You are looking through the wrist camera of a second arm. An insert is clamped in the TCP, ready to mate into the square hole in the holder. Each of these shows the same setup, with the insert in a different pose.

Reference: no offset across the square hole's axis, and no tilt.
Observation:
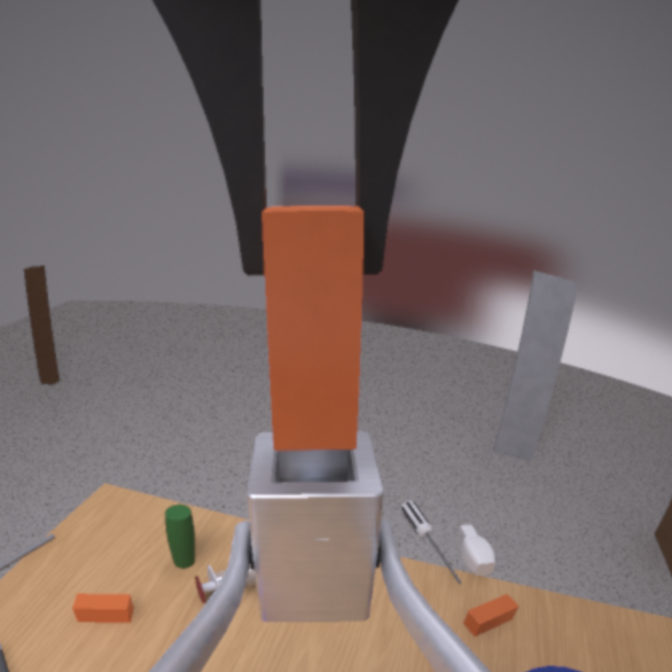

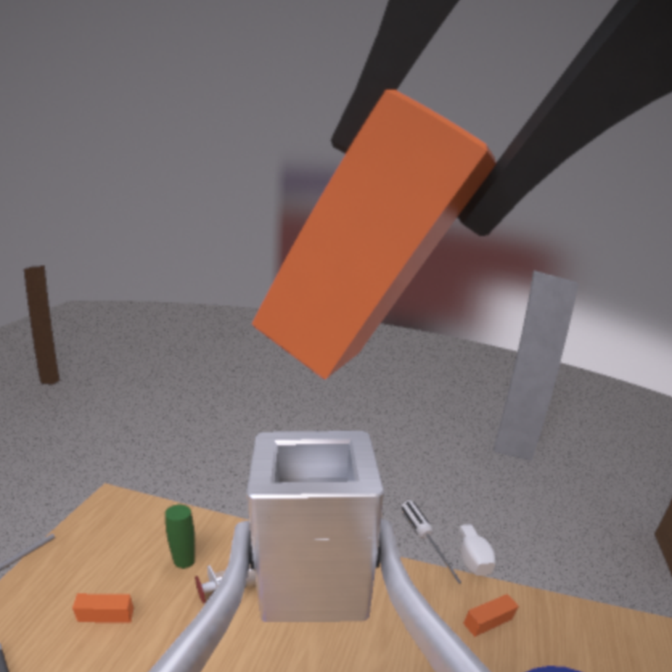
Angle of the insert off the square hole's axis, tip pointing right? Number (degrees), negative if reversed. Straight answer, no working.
-28
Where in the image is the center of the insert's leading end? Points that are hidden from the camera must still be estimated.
(306,341)
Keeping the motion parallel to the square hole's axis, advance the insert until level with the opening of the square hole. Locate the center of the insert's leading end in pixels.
(308,468)

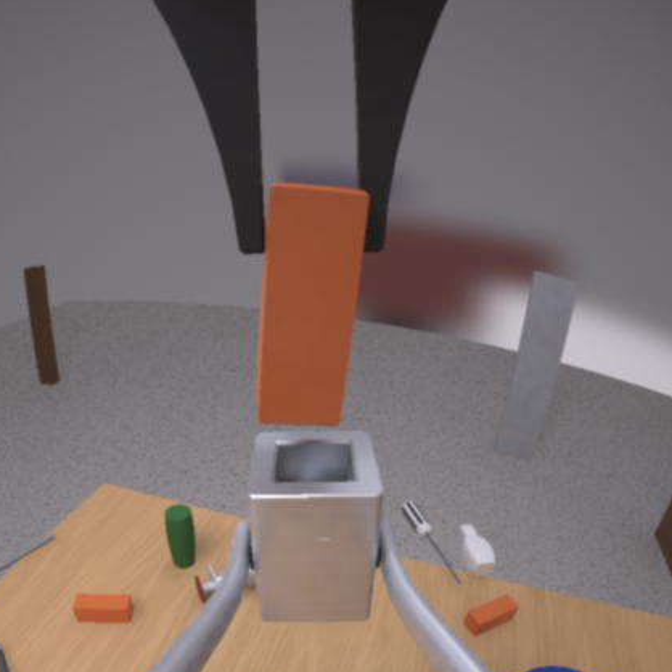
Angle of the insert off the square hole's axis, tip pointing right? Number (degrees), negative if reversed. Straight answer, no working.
-6
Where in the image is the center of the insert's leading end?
(295,409)
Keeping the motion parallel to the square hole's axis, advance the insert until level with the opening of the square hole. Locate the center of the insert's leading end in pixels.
(296,451)

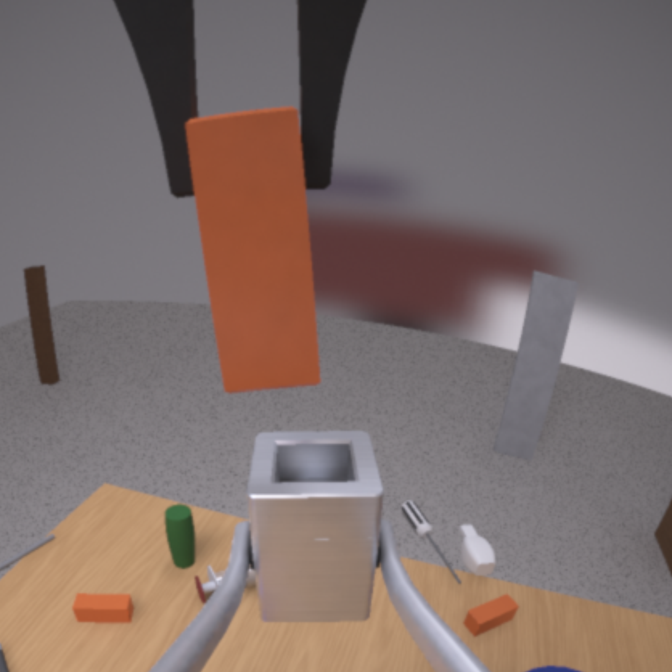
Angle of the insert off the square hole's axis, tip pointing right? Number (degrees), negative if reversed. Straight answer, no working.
+4
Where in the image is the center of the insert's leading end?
(273,374)
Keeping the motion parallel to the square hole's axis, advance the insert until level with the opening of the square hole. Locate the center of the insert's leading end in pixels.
(278,475)
